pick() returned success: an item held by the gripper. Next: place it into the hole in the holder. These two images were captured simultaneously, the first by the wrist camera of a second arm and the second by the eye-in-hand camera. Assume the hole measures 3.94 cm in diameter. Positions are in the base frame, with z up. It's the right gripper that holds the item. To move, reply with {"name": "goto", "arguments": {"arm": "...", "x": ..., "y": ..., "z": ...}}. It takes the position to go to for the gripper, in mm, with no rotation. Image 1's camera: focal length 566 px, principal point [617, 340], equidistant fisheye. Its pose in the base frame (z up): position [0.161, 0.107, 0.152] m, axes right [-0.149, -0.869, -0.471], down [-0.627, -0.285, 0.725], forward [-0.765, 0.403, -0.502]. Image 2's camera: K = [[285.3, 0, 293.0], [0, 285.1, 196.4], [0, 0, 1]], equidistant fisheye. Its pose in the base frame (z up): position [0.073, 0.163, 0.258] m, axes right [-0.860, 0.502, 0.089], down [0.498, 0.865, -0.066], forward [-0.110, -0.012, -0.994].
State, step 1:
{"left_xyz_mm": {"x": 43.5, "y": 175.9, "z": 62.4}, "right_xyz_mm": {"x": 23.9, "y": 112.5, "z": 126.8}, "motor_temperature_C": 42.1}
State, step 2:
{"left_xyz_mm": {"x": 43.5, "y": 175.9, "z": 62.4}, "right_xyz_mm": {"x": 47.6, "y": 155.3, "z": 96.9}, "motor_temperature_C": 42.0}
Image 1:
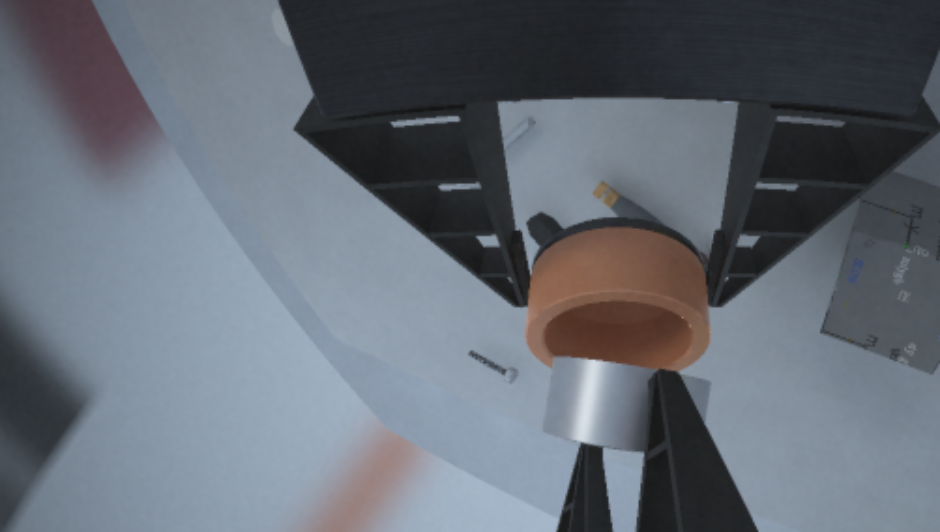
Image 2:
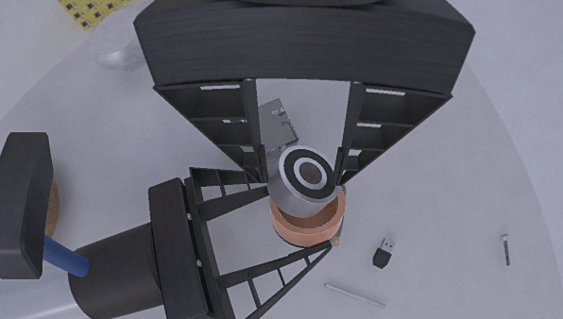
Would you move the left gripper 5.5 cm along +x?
{"name": "goto", "arguments": {"arm": "left", "x": 98.5, "y": 175.9, "z": 62.4}}

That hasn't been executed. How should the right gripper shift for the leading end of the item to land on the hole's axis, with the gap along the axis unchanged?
{"name": "goto", "arguments": {"arm": "right", "x": 42.0, "y": 159.7, "z": 98.1}}

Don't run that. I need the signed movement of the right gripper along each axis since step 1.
{"x": 23.7, "y": 42.8, "z": -29.9}

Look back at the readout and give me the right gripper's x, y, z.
{"x": 47.6, "y": 155.3, "z": 96.9}
